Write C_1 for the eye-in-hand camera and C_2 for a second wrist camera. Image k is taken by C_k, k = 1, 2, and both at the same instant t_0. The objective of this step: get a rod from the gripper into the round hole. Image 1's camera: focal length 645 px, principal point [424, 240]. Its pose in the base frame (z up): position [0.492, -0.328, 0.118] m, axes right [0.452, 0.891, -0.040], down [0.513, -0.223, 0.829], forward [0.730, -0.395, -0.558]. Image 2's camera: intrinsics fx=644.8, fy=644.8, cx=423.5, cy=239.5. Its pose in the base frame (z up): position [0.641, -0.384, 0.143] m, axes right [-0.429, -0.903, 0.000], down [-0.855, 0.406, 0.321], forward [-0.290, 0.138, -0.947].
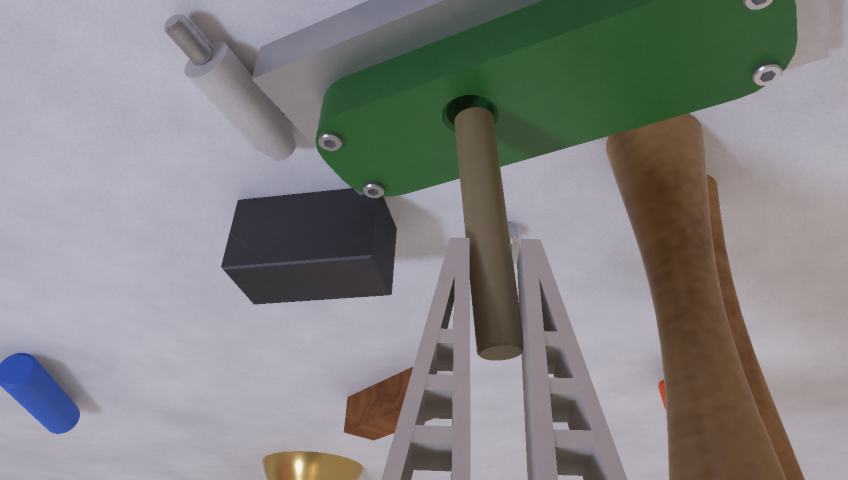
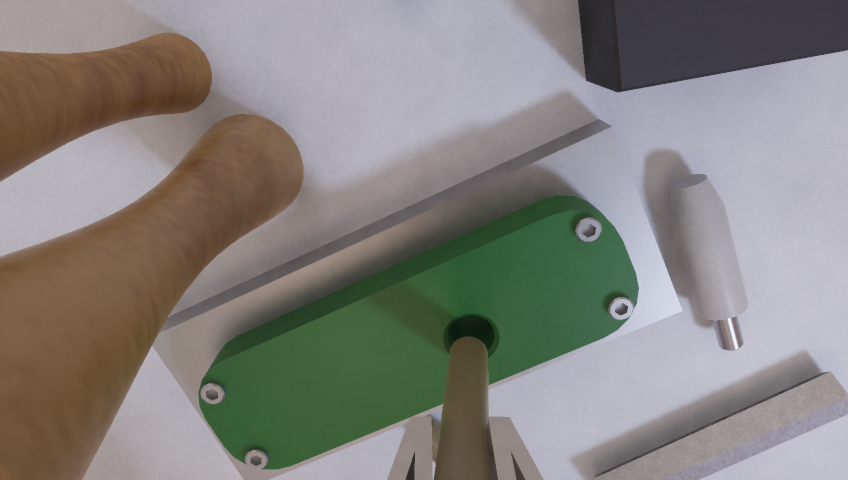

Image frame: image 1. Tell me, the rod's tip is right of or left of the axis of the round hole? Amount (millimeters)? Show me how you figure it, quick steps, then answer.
Tip at [473, 118], round hole at [470, 115]
Gap along the axis ≈ 2.9 mm
Pushed straight in, it lands at [473, 108]
Its miss has a component of 3.8 px right
Scale that way ≈ 4.88 px/mm
Offset = 3.8 / 4.88 = 0.8 mm
So: 0.8 mm right

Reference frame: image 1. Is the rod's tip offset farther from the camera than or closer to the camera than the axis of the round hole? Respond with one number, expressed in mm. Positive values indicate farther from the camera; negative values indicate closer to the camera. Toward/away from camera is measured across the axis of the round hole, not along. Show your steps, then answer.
Image 1: tip at [473, 118], round hole at [470, 115]
Image 2: tip at [468, 353], round hole at [471, 338]
Let g be the gap along the axis, d the offset away from image 1's camera, and s the offset to the right in image 1
s ≈ 0.8 mm
In image 1 it looks 0.6 mm out along the axis: 0.71 g + 0.71 d = 0.6
In image 2 it looks 3.0 mm out along the axis: 0.46 g - 0.88 d - 0.11 s = 3.0
Solving: g = 2.9 mm, d = -2.0 mm
So: -2.0

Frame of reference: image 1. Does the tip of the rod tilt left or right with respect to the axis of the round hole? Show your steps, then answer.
Tip at [473, 118]
30 mm back along its center line: [488, 248]
If it were straight, that would be at [474, 242]
The difference has a component of 14.7 px right
At about 5.66 px/mm, that's 14.7 / 5.66 = 2.6 mm
Its rear end leans asin(2.6 / 30) = 5° that way, so its tip points left
So: Left

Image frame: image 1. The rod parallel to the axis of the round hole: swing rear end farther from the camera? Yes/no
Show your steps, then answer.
If it were straight, the rod would be seen about 45° from end-on
It's seen about 50° from end-on
Its rear end leans 50 - 45 = 5° farther from the camera, so its tip points closer to the camera
So: No
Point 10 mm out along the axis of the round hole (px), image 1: [470, 152]
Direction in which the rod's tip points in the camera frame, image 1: [-0.05, -0.87, 0.50]
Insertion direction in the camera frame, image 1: [0.04, -0.83, 0.56]
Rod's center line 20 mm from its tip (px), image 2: [466, 401]
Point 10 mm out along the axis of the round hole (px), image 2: [474, 362]
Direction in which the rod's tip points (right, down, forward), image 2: [0.09, -0.25, 0.96]
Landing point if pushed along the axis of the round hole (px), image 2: [467, 346]
